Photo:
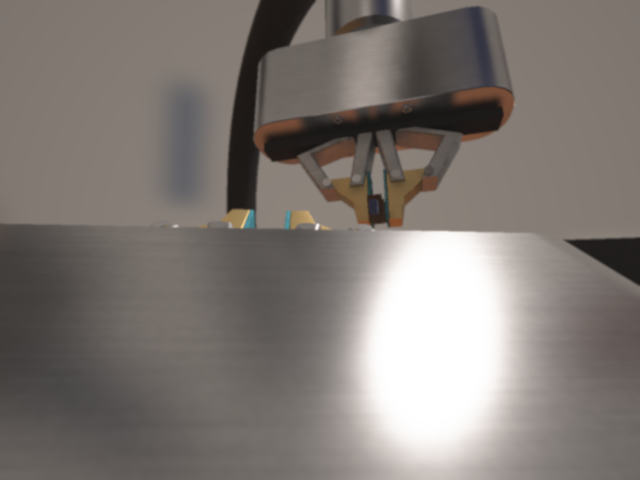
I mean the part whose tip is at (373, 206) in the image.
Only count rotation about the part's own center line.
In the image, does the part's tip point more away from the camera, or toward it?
toward
